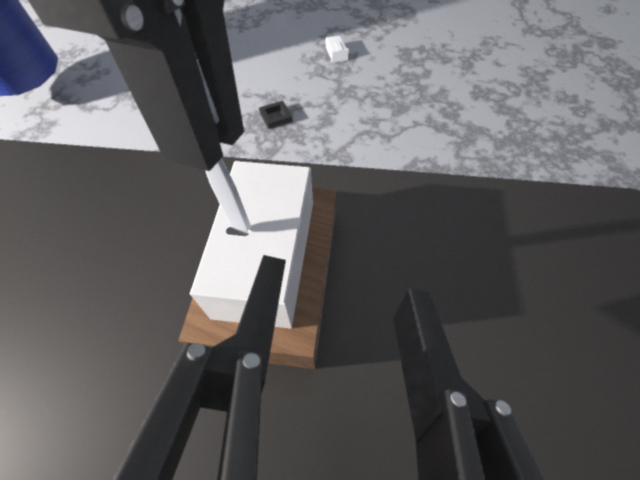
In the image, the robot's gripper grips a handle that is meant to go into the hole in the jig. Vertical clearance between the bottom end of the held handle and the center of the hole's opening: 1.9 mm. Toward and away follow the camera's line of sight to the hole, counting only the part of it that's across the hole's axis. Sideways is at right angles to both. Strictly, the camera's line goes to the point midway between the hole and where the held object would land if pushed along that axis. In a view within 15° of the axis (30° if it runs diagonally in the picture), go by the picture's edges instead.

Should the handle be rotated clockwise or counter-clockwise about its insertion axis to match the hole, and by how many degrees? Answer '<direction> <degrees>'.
counter-clockwise 11.2

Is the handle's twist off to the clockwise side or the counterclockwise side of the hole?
clockwise

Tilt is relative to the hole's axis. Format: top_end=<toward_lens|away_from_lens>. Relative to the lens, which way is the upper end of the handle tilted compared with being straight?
top_end=toward_lens

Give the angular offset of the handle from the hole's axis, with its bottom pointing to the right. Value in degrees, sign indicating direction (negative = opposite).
1.8

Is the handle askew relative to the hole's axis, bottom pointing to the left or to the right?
Right

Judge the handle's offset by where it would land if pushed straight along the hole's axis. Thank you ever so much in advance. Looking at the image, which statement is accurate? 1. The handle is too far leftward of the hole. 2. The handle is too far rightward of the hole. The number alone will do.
2

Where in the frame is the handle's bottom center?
(242, 228)

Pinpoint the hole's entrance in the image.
(237, 231)

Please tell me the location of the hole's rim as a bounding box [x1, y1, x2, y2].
[225, 226, 250, 236]

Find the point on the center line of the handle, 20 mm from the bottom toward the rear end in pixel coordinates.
(232, 207)

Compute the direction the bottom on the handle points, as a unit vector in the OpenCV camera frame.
[0.02, 0.47, 0.88]

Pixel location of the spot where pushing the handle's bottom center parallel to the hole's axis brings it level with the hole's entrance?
(242, 230)

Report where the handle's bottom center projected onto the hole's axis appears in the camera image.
(237, 229)

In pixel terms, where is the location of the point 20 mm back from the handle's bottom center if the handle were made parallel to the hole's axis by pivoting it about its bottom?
(233, 205)
